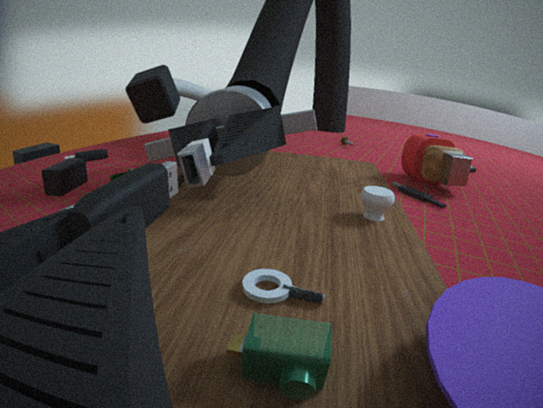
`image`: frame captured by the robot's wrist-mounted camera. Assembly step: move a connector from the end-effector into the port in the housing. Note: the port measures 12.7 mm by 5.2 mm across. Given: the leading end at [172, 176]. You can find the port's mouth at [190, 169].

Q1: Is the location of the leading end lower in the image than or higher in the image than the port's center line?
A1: Higher
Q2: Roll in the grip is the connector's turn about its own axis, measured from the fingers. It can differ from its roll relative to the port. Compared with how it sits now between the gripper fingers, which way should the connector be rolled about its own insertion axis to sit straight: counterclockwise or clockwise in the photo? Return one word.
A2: counterclockwise
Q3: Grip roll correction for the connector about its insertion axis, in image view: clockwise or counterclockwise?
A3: counterclockwise
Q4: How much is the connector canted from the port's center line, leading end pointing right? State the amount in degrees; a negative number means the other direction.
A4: 8
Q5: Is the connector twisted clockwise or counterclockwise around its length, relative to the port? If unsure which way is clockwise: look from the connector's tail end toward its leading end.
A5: Clockwise
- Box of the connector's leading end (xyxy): [166, 161, 178, 192]
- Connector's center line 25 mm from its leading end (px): [136, 200]
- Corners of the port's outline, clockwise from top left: [180, 156], [192, 154], [200, 183], [189, 185]
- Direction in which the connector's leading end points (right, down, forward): [0.17, -0.36, 0.92]
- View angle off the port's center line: 24°
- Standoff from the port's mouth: 12.2 mm
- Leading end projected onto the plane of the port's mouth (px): [181, 167]
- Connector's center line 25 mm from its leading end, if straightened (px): [146, 203]
